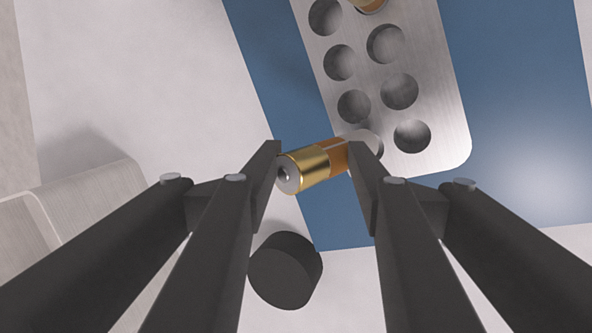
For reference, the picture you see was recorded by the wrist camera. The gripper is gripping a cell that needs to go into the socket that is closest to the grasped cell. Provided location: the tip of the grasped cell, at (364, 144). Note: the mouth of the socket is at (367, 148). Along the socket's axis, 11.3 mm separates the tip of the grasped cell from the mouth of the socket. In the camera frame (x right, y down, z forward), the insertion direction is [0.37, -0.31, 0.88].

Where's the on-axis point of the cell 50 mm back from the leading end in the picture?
(285, 174)
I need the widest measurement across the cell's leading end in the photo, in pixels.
32 px
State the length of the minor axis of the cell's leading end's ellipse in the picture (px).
28 px
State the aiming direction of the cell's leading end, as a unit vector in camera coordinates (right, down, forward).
[0.67, -0.25, 0.70]
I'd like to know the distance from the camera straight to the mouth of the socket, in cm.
14.7 cm
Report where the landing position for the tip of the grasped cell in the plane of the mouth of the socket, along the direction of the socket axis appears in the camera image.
(368, 138)
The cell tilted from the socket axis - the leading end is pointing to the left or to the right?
right
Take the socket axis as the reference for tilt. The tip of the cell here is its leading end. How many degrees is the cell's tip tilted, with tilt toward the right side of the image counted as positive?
20°
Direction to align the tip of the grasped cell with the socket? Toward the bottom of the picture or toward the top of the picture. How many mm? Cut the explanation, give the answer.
down, 4.9 mm
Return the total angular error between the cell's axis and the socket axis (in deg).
20 deg
